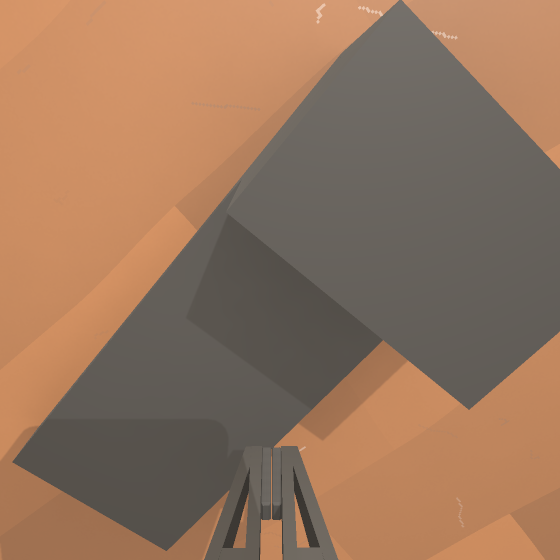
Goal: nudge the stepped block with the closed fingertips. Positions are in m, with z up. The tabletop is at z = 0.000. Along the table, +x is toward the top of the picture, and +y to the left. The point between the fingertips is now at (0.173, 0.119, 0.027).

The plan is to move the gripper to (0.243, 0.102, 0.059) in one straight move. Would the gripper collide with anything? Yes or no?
Yes

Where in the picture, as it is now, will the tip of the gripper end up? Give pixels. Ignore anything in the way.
(390, 200)
